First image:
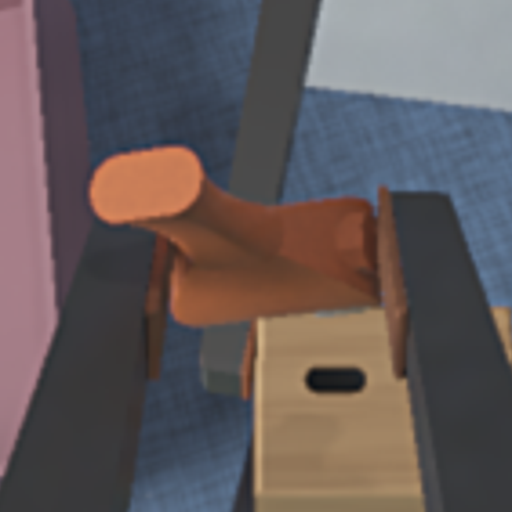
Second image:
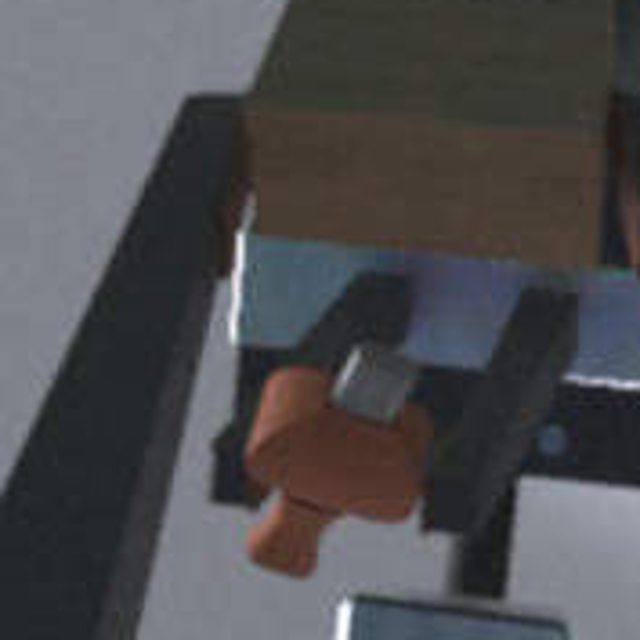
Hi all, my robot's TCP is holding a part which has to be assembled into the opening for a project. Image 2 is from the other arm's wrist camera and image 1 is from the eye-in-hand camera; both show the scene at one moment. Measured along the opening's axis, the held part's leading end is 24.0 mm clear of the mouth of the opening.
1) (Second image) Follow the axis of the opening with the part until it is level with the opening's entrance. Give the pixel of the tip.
x=376, y=182

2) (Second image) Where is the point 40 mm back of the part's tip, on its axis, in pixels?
x=298, y=522

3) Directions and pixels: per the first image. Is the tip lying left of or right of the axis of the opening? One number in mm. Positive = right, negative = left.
0

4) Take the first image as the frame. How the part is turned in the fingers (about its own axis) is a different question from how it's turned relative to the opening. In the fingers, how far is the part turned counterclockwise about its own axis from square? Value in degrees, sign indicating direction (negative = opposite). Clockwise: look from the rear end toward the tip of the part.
1.9

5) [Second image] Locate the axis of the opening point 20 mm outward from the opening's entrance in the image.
x=386, y=333

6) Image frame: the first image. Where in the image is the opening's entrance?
x=335, y=379

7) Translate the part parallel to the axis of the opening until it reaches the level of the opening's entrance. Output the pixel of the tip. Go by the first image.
x=335, y=380

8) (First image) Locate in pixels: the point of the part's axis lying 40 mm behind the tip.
x=189, y=210

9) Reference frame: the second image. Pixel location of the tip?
x=388, y=360

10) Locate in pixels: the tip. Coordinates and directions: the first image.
x=342, y=302

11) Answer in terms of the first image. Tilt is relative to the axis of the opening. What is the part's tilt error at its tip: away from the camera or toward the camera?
The tip is off by 12.6° away from the camera.

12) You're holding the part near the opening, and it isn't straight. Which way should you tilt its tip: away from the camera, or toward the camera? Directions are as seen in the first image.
toward

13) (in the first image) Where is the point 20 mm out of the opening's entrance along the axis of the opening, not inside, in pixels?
x=341, y=316

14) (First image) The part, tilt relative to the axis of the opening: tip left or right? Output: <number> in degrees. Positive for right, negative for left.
19.3

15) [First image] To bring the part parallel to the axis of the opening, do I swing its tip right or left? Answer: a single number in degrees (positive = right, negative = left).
-19.3

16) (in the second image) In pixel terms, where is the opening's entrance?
x=376, y=182

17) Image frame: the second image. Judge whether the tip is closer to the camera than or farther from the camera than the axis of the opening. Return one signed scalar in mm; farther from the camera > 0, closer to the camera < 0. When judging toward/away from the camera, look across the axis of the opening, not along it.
0
